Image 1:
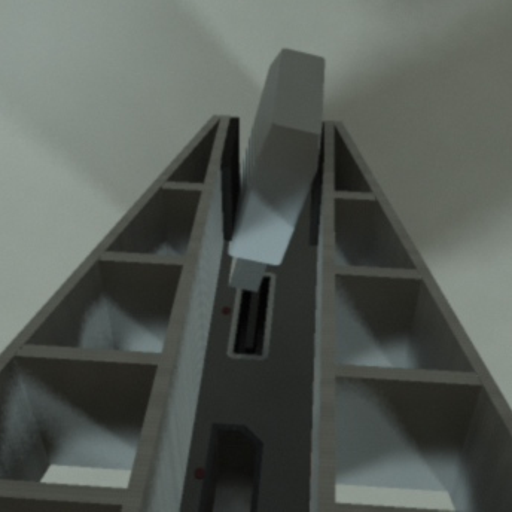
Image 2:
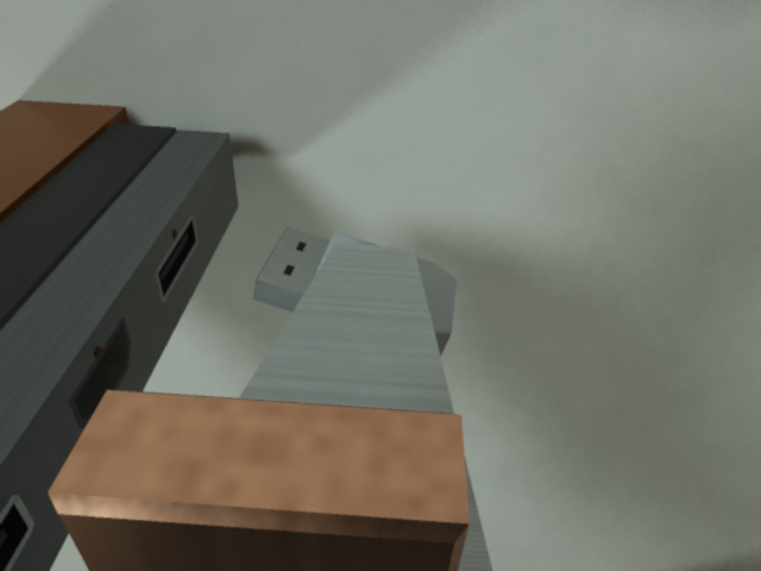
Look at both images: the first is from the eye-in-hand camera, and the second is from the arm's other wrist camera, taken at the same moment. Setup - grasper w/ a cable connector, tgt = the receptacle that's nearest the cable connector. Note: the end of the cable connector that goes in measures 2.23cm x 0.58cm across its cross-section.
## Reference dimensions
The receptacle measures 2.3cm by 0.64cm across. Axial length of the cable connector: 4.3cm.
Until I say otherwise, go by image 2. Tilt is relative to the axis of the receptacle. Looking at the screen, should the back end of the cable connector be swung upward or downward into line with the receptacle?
upward
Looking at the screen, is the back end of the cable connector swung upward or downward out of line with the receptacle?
downward
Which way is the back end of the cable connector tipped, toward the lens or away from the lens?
Away from the lens
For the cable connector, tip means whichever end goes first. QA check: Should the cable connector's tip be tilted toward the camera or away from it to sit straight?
The tip should be tilted 2.2° away from the camera.
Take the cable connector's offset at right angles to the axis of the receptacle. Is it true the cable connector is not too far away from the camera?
Yes
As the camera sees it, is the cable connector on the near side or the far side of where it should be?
the near side
